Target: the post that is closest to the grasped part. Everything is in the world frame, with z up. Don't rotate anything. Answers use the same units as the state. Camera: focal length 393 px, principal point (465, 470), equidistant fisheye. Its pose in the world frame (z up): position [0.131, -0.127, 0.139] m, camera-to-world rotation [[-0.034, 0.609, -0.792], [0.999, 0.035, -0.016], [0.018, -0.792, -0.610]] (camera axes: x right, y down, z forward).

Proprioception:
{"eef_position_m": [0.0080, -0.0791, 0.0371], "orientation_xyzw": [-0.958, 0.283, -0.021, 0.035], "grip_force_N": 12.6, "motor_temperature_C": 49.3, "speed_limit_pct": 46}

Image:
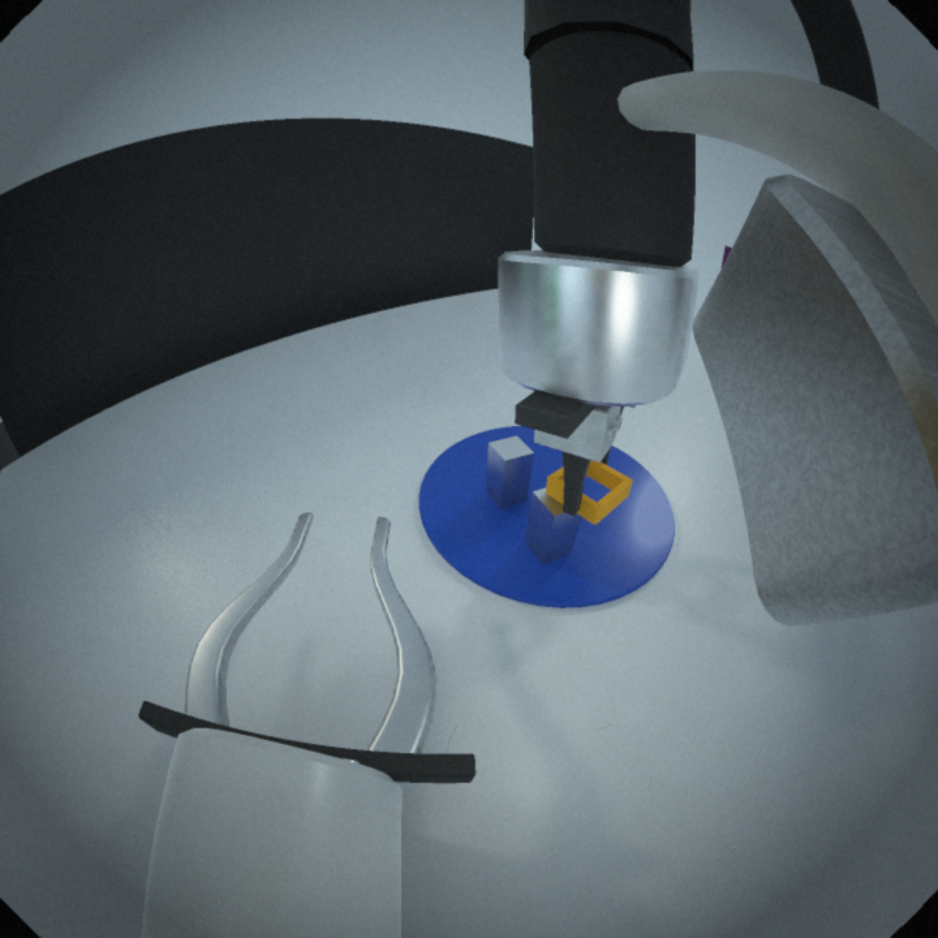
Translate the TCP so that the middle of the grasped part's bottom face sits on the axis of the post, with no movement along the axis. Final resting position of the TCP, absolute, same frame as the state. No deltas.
[0.0099, -0.0917, 0.0371]

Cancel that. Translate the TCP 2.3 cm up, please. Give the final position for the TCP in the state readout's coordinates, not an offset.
[0.0080, -0.0791, 0.0601]
